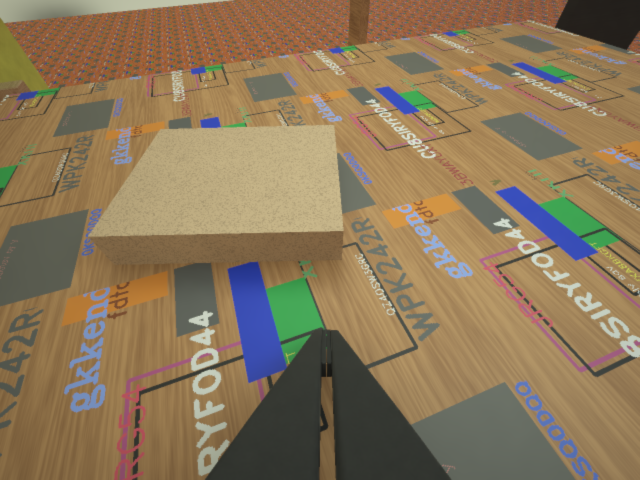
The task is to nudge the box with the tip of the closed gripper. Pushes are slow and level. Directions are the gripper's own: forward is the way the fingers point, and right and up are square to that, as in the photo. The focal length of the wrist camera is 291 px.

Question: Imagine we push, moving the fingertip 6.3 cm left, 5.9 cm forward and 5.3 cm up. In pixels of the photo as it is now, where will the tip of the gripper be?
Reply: (226, 214)

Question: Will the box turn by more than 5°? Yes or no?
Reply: Yes
